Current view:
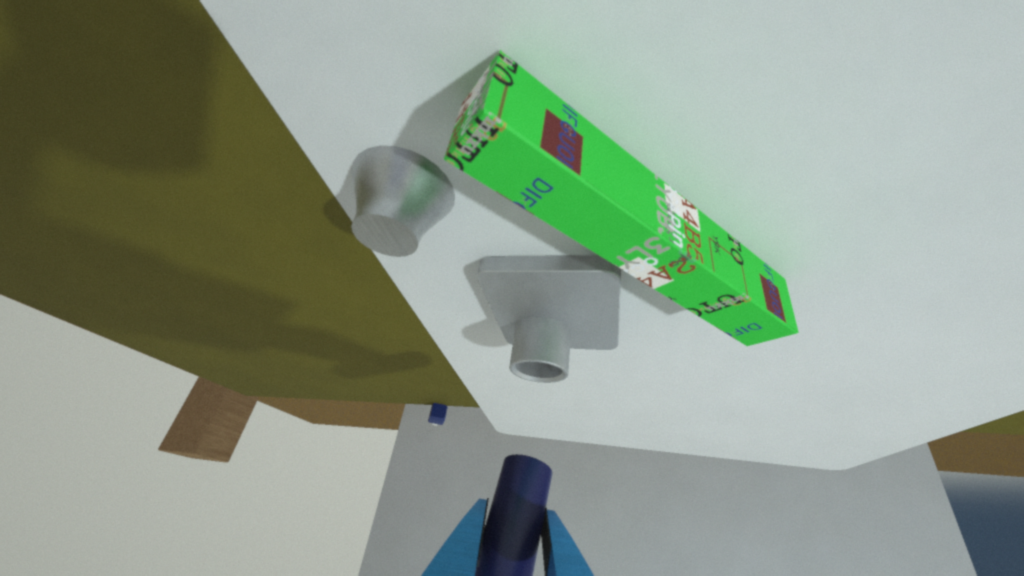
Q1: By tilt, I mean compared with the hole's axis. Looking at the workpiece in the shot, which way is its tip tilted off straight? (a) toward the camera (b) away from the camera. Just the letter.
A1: b
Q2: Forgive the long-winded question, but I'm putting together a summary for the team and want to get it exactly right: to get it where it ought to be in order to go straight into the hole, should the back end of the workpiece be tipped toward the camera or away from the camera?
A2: Away
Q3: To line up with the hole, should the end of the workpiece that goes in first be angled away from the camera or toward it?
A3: toward
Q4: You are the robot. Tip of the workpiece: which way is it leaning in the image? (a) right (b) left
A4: a
